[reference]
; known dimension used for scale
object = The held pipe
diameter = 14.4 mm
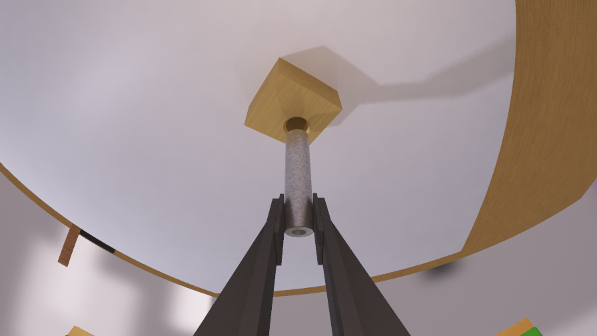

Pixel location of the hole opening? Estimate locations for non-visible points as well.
(297, 127)
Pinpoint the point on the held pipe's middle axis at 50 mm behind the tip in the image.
(298, 209)
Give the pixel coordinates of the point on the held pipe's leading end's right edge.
(308, 137)
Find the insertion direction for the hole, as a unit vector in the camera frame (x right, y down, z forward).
[-0.01, -0.75, 0.66]
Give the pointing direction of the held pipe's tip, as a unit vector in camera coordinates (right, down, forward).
[-0.02, -0.80, 0.60]
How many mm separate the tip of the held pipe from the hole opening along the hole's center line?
10.4 mm
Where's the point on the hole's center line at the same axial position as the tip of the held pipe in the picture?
(297, 137)
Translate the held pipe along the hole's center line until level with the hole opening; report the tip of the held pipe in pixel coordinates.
(297, 127)
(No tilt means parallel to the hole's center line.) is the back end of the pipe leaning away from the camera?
yes
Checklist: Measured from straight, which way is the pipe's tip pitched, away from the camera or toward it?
The tip is pitched 5° toward the camera.
